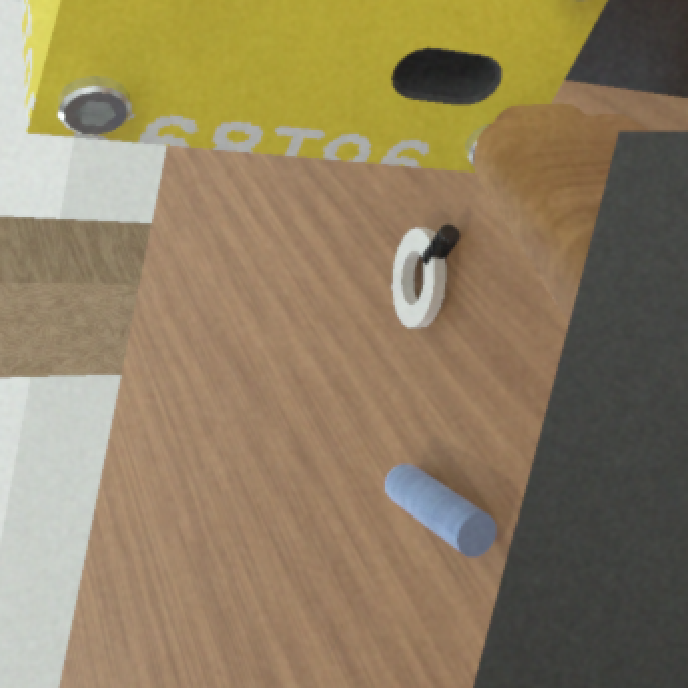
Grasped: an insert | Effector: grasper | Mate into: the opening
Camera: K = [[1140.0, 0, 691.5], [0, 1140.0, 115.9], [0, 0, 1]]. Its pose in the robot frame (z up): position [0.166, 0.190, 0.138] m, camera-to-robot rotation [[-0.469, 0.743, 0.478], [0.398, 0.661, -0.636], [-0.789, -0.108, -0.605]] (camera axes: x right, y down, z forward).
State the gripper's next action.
Tilt the insert's tail end 11° left and 15° farther from the camera, pivoting on its tip. Roll it 10° clockwise, as seen from its tail end. Shift the insert 7.4 mm left and 6.0 mm closer to the camera. Then guide it straight in.
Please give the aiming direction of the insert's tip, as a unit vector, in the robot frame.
[0.32, -0.95, -0.02]
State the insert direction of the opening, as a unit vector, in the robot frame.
[0.00, -1.00, 0.00]
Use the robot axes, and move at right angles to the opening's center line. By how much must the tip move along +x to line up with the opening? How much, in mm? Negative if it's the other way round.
0.2
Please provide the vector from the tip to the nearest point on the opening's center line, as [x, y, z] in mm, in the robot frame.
[0.2, 0.0, 9.5]
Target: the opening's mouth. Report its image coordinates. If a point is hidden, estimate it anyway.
(448, 77)
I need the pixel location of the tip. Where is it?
(536, 127)
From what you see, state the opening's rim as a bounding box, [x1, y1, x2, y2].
[397, 52, 497, 101]
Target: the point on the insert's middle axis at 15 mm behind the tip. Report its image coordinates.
(590, 179)
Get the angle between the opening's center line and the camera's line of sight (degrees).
43°
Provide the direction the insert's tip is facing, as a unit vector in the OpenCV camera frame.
[-0.51, -0.38, 0.77]
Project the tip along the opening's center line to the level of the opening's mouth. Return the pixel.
(517, 86)
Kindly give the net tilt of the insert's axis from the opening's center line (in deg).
19°
